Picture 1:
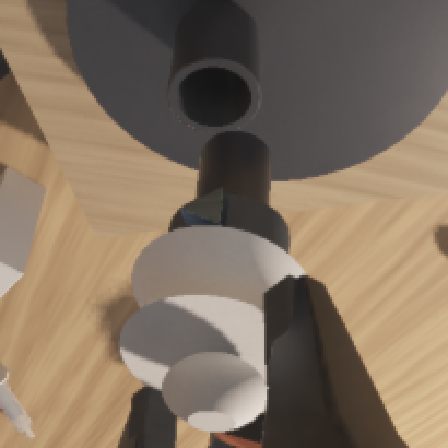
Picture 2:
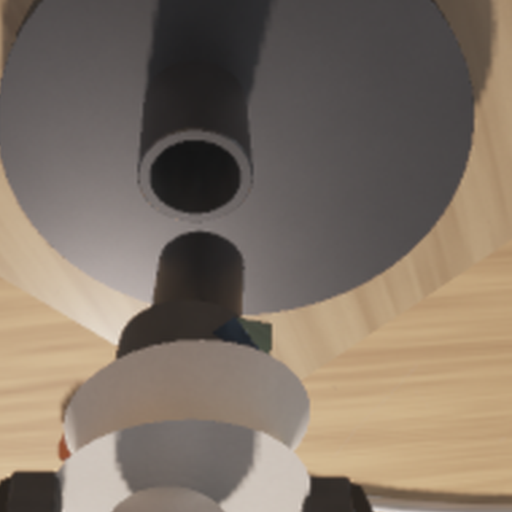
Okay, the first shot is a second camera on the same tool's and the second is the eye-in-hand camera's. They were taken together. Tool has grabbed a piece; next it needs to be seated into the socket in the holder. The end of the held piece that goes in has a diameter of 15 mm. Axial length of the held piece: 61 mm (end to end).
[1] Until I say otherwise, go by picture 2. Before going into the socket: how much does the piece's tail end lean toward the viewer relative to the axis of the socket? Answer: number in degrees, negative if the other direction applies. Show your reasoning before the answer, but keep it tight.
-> If it were straight, the piece would be seen about 41° from end-on
It's seen about 41° from end-on
Its tail end leans 41 - 41 = 0°
Answer: 0
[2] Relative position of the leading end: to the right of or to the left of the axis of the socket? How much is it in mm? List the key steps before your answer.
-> Leading end at (201, 262), socket at (195, 177)
Gap along the axis ≈ 17.6 mm
Pushed straight in, it lands at (201, 202)
Its miss has a component of 6.1 px to the right
Scale that way ≈ 5.35 px/mm
Offset = 6.1 / 5.35 = 1.1 mm
Answer: Right, 1.1 mm
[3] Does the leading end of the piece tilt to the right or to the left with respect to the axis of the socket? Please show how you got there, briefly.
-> Leading end at (201, 262)
50 mm back along its center line: (174, 502)
If it were straight, that would be at (202, 503)
The difference has a component of 27.6 px to the left
At about 7.29 px/mm, that's 27.6 / 7.29 = 3.8 mm
Its tail end leans asin(3.8 / 50) = 4° that way, so its leading end points to the right
Answer: Right
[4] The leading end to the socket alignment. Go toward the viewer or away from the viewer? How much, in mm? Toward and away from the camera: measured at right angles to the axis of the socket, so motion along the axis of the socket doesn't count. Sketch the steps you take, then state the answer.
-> Picture 2: leading end at (201, 262), socket at (195, 177)
Picture 1: leading end at (236, 155), socket at (214, 97)
Let g be the gap along the axis, d the offset away from picture 2's camera, and s the offset to the right in picture 2
s ≈ 1.1 mm
In picture 2 it looks 14.8 mm out along the axis: 0.58 g + 0.82 d = 14.8
In picture 1 it looks 5.5 mm across the axis (right is positive): 0.85 d + 0.52 s = 5.5
Solving: g = 17.3 mm, d = 5.8 mm
Answer: Toward, 5.8 mm
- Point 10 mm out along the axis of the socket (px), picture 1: (212, 124)
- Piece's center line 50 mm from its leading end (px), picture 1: (217, 362)
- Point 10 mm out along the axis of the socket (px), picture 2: (195, 210)
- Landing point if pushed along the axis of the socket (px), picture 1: (237, 106)
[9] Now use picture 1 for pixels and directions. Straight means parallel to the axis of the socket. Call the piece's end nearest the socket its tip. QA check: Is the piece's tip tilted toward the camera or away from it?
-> The tip is tilted 4° toward the camera.
